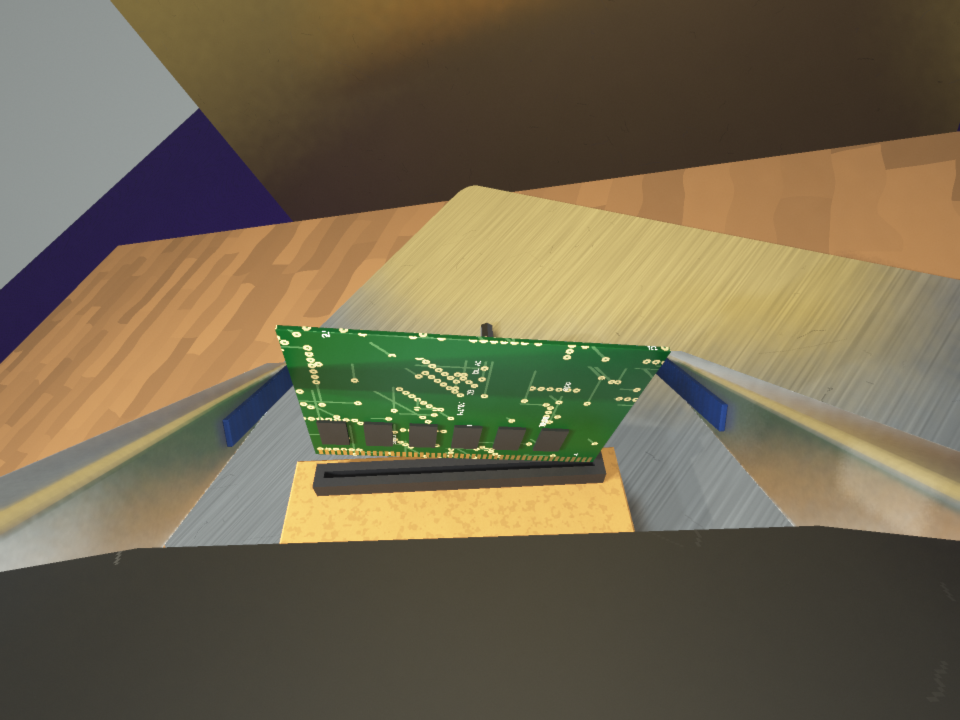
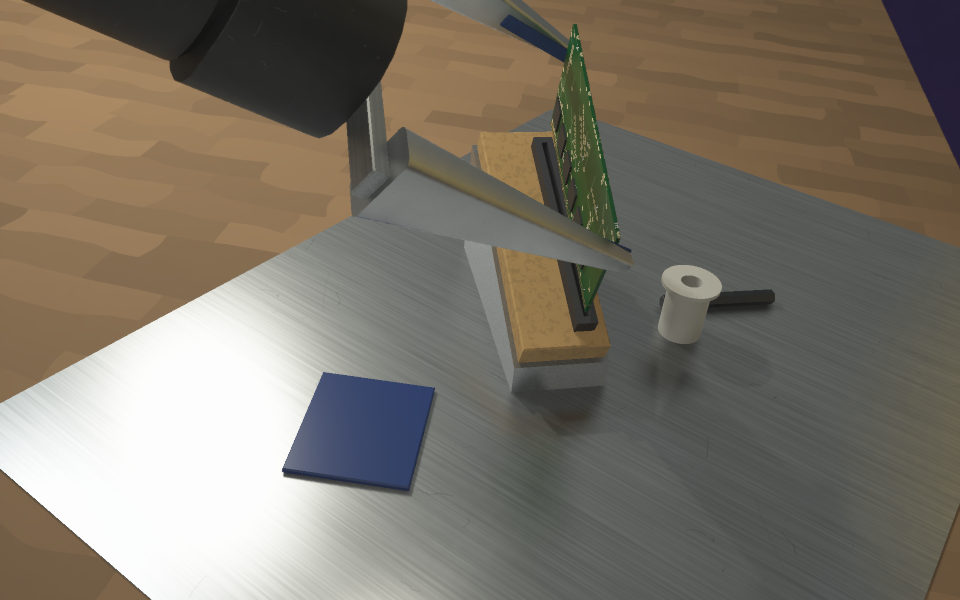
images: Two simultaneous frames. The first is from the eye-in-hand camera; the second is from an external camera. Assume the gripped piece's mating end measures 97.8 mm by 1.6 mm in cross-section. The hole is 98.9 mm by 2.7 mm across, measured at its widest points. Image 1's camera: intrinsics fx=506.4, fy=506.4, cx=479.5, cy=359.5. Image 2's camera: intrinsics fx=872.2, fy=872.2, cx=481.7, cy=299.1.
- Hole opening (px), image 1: [459, 468]
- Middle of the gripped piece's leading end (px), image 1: [458, 456]
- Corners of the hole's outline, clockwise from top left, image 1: [328, 471], [589, 459], [590, 465], [327, 478]
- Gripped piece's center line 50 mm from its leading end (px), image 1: [473, 378]
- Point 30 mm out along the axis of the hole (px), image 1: [456, 422]
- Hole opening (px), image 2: [563, 223]
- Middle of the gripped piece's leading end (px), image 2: [568, 212]
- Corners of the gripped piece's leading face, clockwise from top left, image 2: [551, 127], [554, 127], [587, 306], [583, 306]
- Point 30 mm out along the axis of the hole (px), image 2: [579, 182]
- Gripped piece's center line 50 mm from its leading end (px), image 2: [587, 150]
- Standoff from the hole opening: 8.1 mm
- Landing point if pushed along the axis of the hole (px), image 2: [564, 223]
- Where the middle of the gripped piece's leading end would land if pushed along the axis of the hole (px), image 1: [459, 467]
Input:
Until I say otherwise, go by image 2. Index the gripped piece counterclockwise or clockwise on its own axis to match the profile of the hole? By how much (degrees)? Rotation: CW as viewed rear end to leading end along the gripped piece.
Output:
Counterclockwise, 1°
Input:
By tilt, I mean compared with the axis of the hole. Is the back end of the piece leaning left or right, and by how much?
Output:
Left, 2°
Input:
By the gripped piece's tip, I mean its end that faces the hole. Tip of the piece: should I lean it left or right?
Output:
Left.
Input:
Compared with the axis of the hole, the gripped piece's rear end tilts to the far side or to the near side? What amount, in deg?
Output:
Near side, 9°
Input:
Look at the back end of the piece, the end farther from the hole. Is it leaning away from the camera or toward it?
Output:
Toward it
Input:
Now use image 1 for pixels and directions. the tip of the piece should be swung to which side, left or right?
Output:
right
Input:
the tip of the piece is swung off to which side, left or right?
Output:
left
